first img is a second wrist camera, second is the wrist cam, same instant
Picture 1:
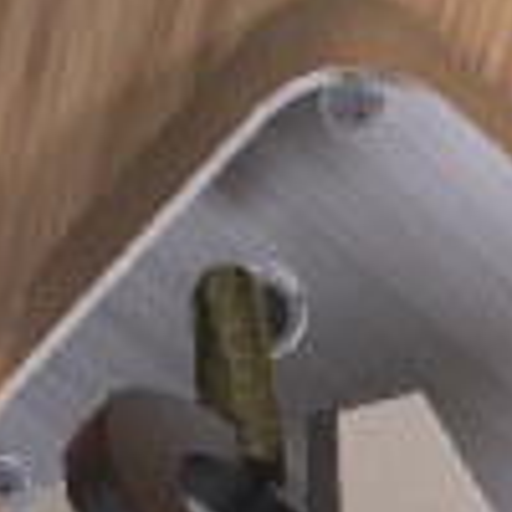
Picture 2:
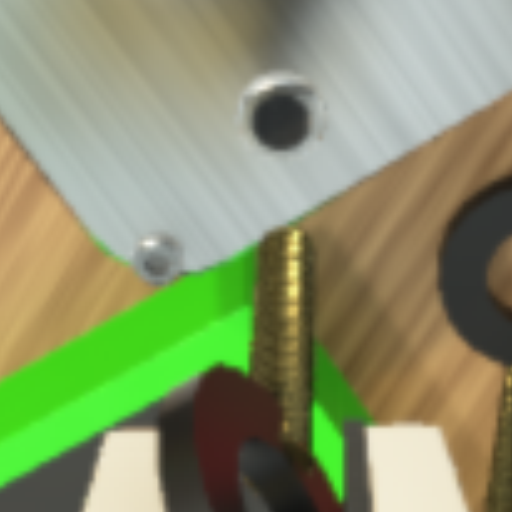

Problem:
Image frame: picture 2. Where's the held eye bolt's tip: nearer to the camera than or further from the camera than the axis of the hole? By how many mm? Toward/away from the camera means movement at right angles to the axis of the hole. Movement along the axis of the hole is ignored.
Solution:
7 mm further
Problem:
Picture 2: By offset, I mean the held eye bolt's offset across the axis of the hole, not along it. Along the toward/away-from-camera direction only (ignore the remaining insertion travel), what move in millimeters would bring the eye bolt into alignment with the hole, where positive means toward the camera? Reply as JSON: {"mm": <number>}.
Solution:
{"mm": 7}
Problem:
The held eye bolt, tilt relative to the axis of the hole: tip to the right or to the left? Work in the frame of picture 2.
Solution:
Right
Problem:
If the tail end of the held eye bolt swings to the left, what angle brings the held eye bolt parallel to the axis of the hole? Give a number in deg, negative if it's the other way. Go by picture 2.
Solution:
-2.4
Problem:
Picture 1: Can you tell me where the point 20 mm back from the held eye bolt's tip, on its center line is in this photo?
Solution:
(236, 400)
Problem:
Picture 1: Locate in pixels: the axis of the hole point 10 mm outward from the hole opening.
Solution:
(254, 359)
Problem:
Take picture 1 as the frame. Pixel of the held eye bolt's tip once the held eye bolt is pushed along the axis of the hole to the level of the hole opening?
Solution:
(230, 243)
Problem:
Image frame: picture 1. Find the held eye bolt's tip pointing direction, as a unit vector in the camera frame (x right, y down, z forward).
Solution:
[-0.10, -0.42, 0.90]
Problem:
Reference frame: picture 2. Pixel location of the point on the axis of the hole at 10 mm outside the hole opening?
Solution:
(283, 172)
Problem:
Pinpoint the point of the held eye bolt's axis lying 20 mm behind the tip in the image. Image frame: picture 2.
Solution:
(281, 369)
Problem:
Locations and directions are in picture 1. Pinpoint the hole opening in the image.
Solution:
(255, 314)
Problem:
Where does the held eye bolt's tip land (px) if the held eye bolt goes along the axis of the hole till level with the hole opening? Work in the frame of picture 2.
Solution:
(284, 185)
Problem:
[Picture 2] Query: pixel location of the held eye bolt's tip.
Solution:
(286, 250)
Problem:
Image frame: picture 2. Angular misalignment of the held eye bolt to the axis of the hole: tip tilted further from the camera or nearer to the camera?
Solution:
Further
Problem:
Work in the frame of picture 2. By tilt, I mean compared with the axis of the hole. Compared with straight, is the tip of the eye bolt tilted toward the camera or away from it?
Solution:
The tip is tilted 2.1° away from the camera.
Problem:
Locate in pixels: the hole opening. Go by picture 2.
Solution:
(281, 122)
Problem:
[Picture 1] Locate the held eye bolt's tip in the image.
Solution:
(227, 294)
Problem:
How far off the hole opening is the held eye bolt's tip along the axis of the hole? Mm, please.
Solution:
12 mm
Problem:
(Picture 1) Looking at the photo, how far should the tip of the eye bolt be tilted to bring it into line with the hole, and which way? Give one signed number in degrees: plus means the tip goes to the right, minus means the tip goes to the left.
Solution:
3.0°
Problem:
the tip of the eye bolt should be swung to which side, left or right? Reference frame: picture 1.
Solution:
right
